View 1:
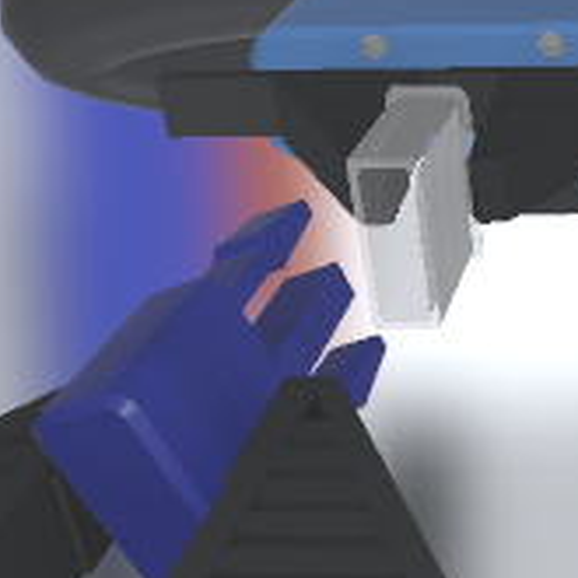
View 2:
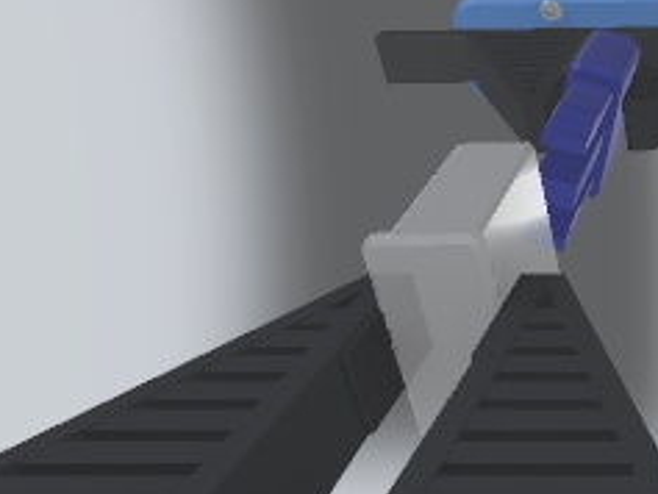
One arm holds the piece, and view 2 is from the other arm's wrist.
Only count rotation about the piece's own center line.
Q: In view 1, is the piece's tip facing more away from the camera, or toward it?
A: away

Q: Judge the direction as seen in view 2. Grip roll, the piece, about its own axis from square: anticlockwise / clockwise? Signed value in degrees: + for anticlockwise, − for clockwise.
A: -19

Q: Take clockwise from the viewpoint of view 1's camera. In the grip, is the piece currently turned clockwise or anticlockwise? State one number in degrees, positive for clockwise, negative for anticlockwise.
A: -19
